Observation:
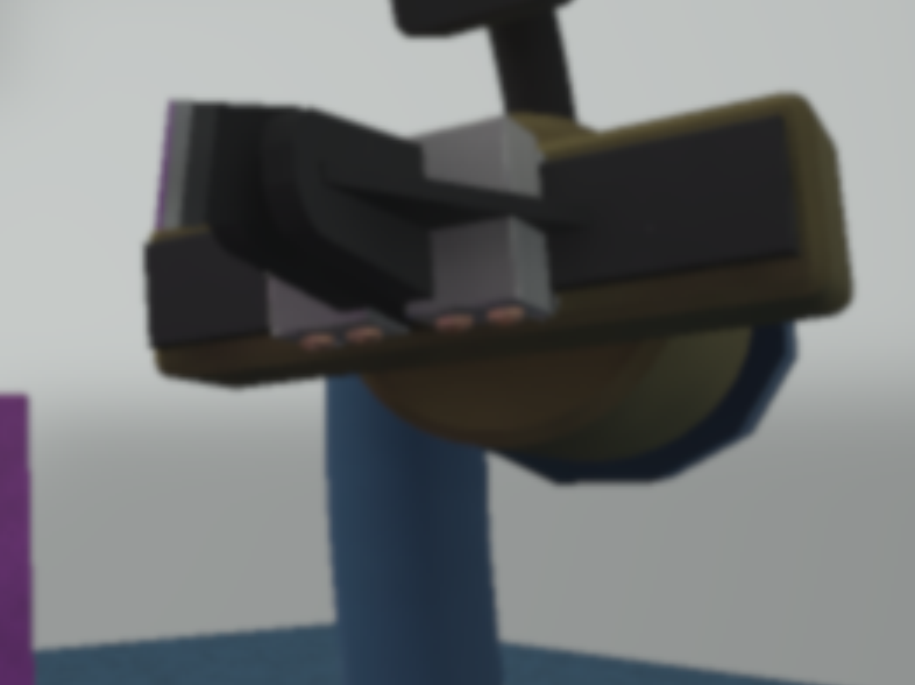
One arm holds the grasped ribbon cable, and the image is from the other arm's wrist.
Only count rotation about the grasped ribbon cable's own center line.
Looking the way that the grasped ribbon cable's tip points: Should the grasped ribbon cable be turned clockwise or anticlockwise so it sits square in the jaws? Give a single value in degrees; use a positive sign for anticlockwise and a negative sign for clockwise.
-18
